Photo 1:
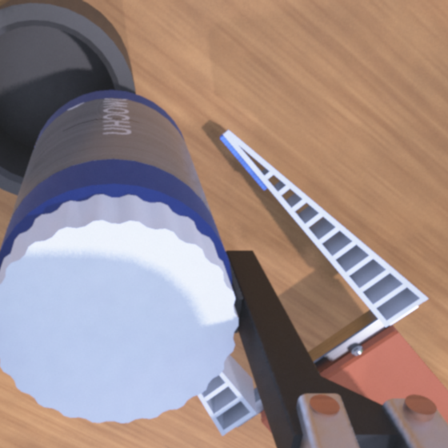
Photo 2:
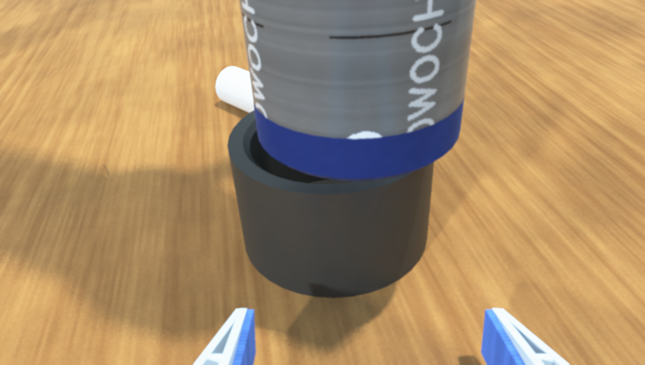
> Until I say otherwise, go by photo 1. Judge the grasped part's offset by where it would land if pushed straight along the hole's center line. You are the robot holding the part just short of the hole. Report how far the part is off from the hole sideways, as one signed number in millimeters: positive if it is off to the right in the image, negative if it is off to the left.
+27.2 mm
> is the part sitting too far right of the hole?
yes
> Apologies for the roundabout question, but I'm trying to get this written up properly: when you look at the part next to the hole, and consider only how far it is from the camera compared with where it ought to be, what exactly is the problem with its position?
It's too far from the camera
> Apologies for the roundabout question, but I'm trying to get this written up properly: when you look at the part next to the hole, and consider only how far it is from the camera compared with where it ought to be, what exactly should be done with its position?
Move it closer to the camera
